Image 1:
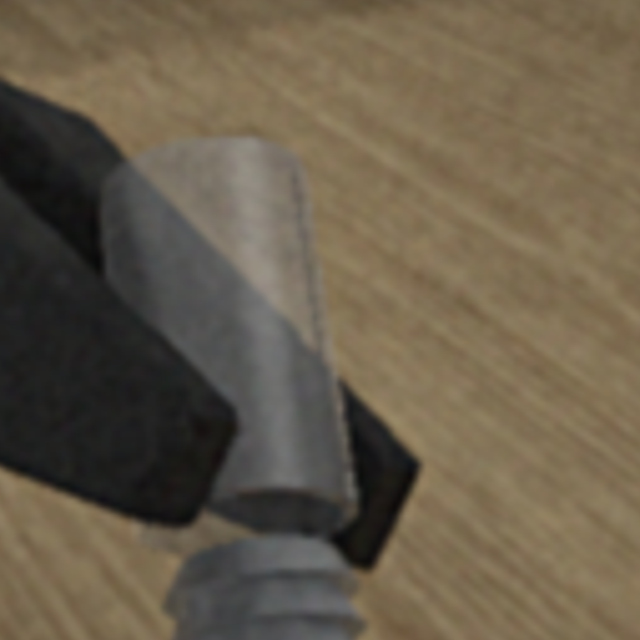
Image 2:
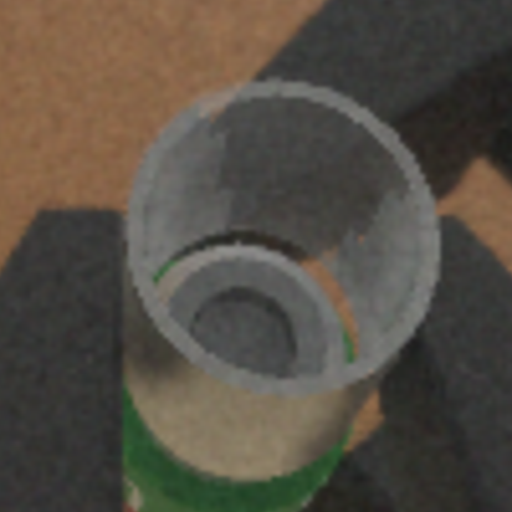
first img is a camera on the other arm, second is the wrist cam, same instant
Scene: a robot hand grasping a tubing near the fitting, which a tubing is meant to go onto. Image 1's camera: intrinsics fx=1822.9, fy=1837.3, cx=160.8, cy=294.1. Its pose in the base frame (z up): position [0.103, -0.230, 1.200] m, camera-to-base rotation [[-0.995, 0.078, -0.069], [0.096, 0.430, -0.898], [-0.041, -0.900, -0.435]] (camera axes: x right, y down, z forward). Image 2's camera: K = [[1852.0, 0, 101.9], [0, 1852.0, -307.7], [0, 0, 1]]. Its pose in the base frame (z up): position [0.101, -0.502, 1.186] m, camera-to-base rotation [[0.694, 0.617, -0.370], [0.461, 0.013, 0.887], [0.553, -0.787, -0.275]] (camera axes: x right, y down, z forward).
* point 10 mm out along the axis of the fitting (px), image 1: (243, 451)
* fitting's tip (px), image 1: (256, 560)
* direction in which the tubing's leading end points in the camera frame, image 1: [0.10, 0.91, -0.41]
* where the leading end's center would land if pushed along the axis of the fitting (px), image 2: (243, 352)
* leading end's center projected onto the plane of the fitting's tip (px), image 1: (249, 562)
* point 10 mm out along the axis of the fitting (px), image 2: (251, 313)
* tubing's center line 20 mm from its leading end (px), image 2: (265, 283)
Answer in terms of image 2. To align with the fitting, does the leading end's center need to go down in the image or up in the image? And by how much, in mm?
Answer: 0.8 mm up
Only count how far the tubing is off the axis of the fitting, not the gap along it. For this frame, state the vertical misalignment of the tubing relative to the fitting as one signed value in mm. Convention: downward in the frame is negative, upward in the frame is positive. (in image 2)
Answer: -0.8 mm
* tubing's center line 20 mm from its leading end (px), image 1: (219, 319)
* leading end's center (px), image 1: (245, 527)
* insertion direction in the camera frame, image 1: [0.10, 0.91, -0.41]
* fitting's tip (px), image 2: (242, 342)
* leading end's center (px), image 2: (246, 343)
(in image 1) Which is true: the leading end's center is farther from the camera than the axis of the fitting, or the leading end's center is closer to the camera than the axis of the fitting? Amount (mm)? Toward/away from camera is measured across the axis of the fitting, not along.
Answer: 0.5 mm farther
